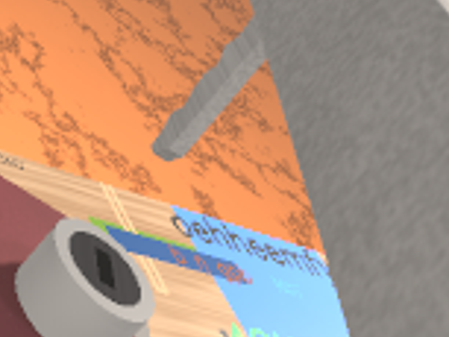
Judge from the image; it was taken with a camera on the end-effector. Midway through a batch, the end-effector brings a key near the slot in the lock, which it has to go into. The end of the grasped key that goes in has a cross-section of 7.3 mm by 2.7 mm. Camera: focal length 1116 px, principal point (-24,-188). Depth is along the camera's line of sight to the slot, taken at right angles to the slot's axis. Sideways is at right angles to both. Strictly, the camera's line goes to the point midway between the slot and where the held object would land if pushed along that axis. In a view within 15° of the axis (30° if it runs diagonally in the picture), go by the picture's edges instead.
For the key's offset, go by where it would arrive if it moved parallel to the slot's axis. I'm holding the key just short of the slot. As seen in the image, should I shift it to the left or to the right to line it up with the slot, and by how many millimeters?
To the right, 5.0 mm
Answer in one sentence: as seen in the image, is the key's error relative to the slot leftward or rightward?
Its error is leftward.
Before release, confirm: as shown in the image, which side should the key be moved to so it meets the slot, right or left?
Right
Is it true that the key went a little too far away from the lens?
Yes
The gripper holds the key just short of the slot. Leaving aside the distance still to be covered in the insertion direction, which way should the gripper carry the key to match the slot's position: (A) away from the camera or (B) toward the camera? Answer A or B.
B
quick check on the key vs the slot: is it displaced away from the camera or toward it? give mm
away from the camera, 9.4 mm
